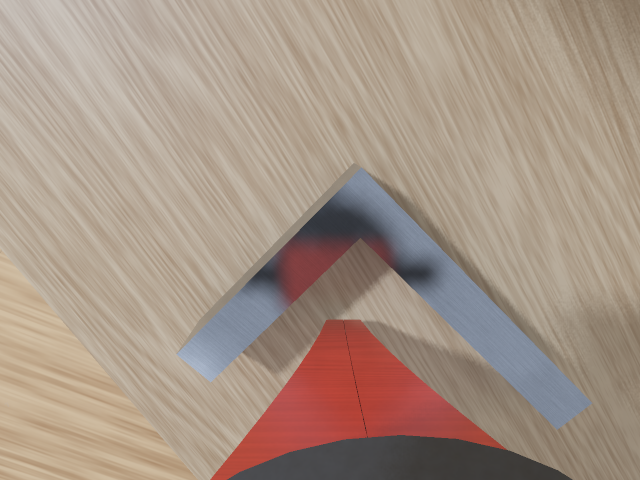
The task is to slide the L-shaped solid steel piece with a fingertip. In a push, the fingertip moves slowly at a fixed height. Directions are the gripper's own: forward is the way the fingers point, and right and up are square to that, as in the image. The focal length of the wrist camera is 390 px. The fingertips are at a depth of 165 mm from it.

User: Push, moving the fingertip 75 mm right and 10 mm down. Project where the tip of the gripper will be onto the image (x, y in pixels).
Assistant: (517, 346)

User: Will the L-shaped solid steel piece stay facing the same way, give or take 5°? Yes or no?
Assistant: No
